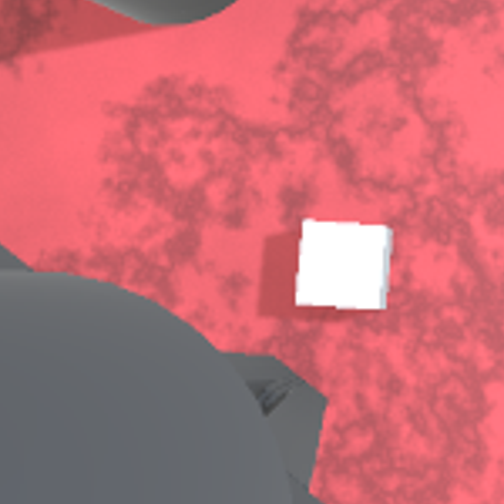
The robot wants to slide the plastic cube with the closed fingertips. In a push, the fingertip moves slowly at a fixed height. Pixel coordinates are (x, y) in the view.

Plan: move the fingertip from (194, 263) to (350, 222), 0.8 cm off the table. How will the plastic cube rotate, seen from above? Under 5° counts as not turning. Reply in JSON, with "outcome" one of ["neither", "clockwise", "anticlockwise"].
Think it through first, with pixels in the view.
In the view, it goes mostly right.
The center of mass is at (345, 265).
The push's line passes above the center of mass.
Pushing right, above the center of mass, turns it clockwise.
Answer: {"outcome": "clockwise"}
